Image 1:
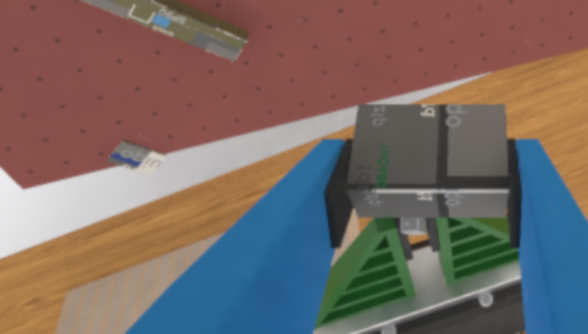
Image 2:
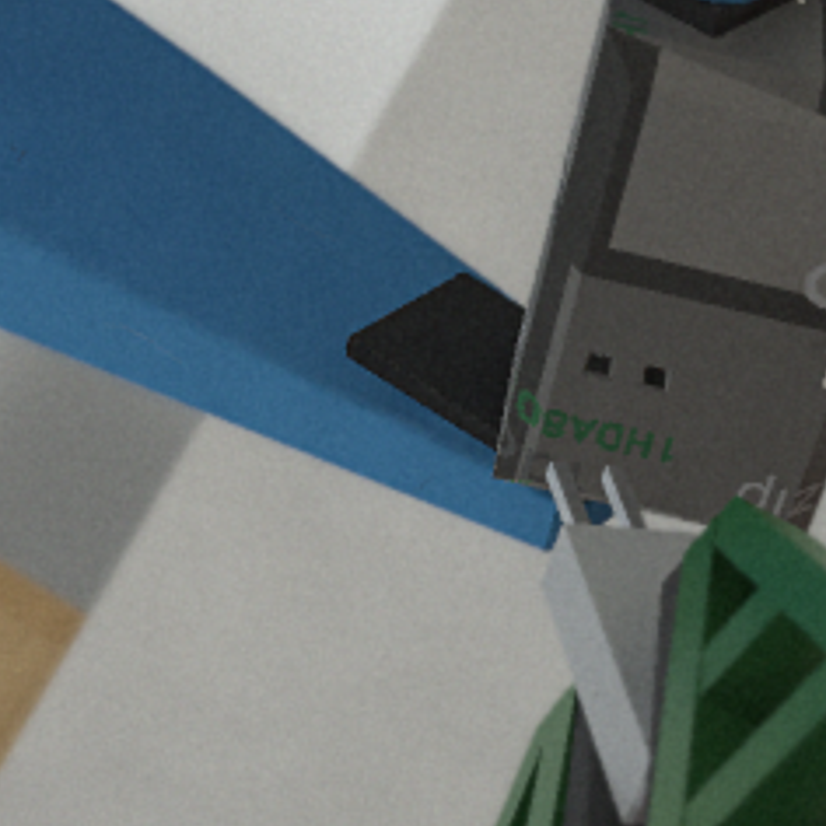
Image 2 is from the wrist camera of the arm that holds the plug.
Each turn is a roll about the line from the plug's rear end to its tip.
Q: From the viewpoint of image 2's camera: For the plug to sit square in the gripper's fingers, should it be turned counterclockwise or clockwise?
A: clockwise
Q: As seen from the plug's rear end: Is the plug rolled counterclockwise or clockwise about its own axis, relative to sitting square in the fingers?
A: counterclockwise
